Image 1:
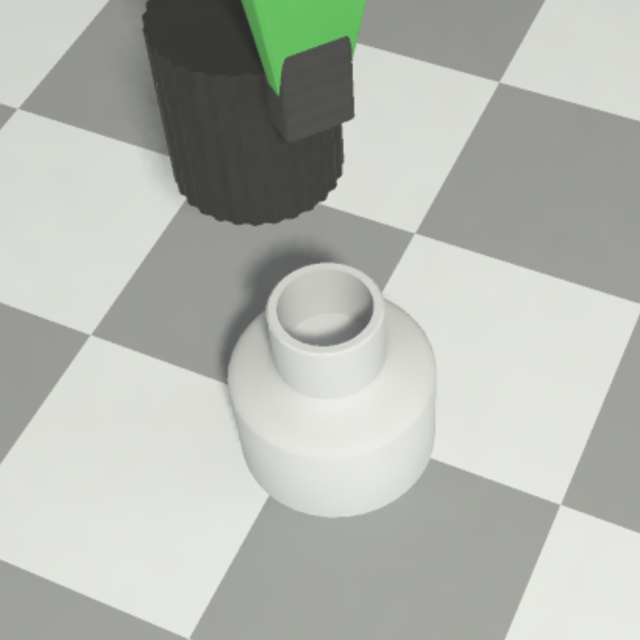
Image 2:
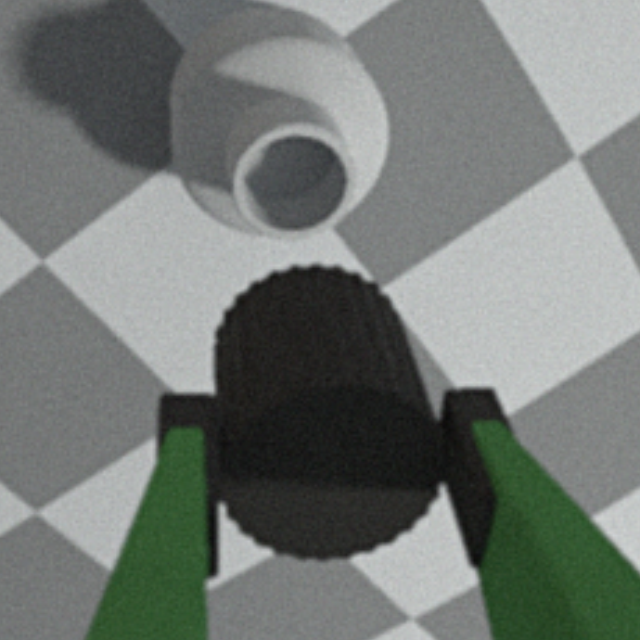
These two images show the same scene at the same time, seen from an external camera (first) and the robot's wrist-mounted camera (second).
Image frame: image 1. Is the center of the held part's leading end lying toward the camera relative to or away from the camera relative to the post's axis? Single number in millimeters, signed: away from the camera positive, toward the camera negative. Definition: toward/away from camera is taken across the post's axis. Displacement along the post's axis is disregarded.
-0.3
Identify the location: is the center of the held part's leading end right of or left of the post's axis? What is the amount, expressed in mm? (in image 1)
left, 8.3 mm
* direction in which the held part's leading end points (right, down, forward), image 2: [0.00, -0.50, 0.86]
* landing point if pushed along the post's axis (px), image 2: (278, 224)
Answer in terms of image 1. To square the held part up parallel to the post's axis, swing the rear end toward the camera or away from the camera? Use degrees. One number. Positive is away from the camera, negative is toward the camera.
-2
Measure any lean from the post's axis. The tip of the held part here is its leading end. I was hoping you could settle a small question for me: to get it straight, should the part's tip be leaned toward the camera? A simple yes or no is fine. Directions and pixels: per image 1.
No
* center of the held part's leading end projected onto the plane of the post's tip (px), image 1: (281, 313)
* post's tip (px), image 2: (295, 184)
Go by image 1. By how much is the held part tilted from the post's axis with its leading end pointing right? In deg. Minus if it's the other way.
-1
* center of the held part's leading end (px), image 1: (259, 164)
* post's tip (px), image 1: (325, 306)
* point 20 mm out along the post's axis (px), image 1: (317, 236)
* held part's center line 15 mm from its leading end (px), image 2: (321, 410)
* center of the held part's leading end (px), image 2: (309, 348)
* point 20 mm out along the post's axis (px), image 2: (311, 237)
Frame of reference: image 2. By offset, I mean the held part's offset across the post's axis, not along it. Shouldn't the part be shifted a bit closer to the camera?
Yes
